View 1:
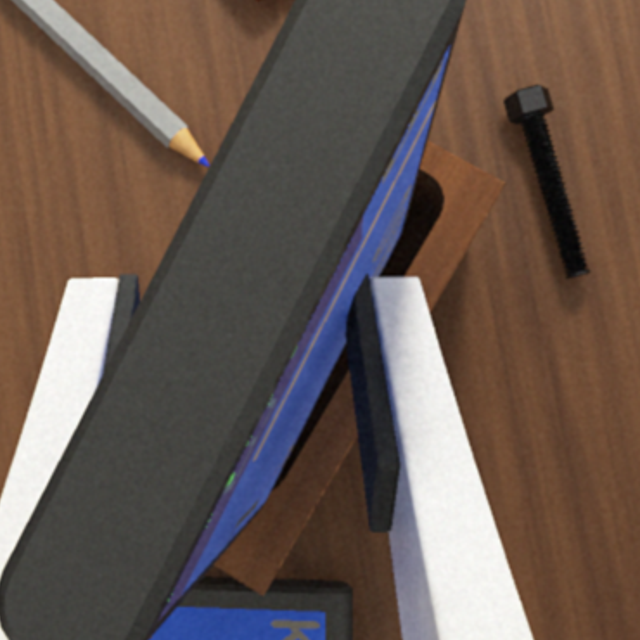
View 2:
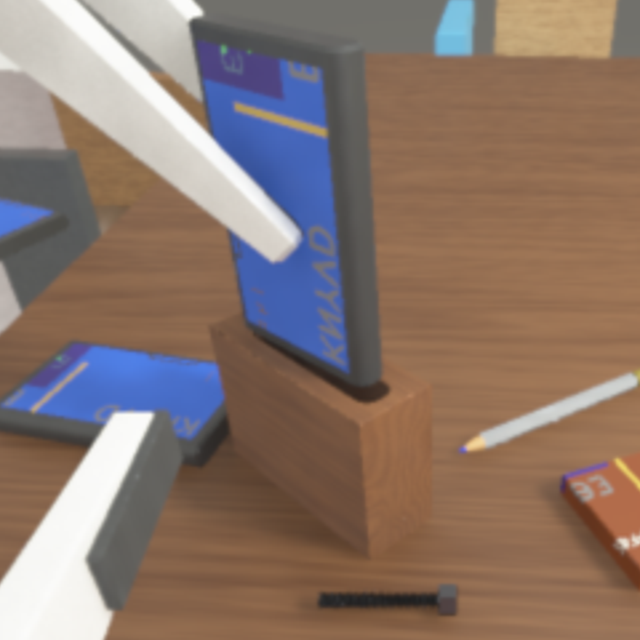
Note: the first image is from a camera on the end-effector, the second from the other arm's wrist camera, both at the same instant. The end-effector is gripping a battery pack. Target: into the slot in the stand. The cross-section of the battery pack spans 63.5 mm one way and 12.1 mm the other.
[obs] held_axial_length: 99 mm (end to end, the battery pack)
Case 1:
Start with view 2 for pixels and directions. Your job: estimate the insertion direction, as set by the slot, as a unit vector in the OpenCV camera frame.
[0.00, 0.78, 0.62]
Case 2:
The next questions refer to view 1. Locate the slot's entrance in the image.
(329, 327)
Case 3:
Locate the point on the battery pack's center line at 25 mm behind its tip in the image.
(294, 344)
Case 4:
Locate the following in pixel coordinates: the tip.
(303, 352)
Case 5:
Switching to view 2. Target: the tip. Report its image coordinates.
(310, 350)
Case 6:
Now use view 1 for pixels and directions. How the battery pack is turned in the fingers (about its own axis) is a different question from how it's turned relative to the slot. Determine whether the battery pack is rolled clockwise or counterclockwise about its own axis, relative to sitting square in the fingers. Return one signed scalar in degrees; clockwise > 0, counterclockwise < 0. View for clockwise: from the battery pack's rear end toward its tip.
27
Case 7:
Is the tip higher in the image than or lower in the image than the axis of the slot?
Lower
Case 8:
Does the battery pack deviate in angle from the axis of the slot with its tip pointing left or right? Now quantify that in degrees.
0°
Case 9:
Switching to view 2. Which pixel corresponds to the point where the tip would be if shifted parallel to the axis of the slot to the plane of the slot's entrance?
(310, 350)
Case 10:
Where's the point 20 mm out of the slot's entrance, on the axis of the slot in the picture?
(311, 307)
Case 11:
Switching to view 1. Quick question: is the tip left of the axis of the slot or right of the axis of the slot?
Left
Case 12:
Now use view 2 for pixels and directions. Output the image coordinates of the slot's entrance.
(317, 359)
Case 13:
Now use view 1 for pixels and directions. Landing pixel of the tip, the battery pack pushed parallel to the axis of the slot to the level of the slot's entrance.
(303, 352)
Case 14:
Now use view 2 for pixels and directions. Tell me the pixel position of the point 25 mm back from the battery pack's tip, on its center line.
(302, 284)
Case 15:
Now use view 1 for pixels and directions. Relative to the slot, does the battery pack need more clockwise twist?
Yes.
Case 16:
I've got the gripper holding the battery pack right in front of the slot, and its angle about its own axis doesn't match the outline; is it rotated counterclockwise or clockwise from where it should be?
It's rotated 4° counterclockwise from where it should be.
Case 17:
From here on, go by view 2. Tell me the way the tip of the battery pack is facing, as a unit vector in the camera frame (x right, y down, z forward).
[0.00, 0.78, 0.63]
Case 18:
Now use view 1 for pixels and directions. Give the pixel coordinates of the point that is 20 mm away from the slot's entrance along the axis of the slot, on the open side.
(325, 317)
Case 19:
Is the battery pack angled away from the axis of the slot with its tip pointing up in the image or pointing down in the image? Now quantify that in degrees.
0°
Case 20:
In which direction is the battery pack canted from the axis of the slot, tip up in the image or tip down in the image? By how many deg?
0°
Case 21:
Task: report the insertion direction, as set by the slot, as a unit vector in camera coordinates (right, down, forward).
[0.11, 0.10, 0.99]
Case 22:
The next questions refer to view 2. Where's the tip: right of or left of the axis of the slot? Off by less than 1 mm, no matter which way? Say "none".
Left
